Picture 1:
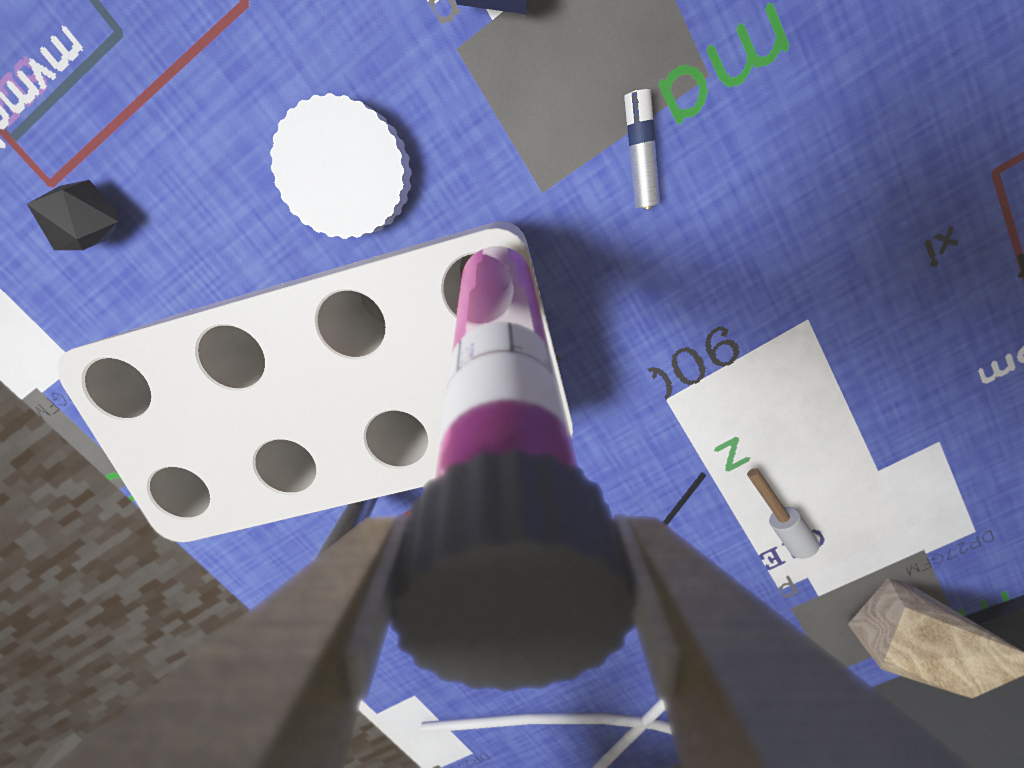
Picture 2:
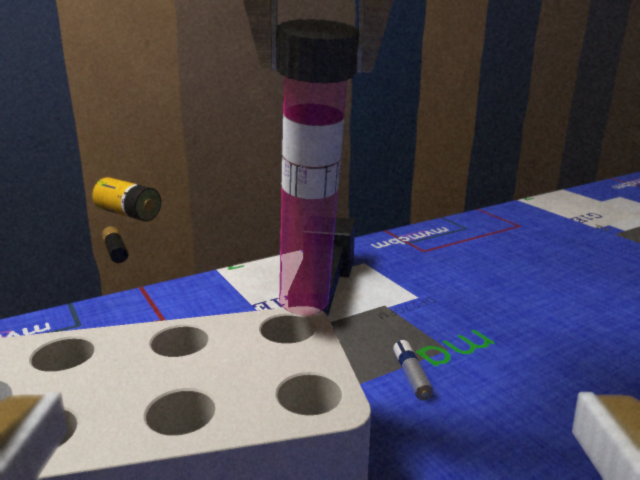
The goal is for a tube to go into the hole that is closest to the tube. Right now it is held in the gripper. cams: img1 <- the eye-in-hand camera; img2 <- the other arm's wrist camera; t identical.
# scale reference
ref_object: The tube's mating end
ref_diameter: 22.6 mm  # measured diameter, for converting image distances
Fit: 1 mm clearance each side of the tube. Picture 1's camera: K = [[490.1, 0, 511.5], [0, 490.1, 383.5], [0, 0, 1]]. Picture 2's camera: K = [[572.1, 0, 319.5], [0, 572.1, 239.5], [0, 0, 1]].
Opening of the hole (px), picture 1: [478, 290]
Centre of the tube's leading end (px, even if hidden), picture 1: [496, 279]
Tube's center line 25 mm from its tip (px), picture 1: [498, 309]
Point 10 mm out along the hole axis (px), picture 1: [475, 295]
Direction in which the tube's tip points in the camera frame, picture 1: [-0.04, -0.51, 0.86]
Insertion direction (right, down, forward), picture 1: [0.01, -0.35, 0.94]
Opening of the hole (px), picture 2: [287, 327]
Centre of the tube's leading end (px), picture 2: [303, 300]
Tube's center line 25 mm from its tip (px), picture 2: [306, 256]
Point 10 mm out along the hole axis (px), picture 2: [287, 308]
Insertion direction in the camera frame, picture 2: [-0.01, 0.92, 0.39]
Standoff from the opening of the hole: 11.3 mm
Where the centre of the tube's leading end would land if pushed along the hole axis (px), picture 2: [303, 322]
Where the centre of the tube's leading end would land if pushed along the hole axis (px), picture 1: [498, 274]

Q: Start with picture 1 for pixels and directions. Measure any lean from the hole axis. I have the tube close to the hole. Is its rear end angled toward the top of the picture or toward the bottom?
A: Bottom

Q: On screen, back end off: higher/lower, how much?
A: Lower, 10°

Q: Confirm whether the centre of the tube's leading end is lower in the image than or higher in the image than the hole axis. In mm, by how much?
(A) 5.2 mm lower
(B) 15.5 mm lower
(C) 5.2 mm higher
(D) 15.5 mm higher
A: C

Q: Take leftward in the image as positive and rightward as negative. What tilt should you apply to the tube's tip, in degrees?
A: -3°

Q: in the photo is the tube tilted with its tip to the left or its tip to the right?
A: left

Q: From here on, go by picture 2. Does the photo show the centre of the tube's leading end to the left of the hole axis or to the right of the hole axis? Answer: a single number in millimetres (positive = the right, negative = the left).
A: 7.5
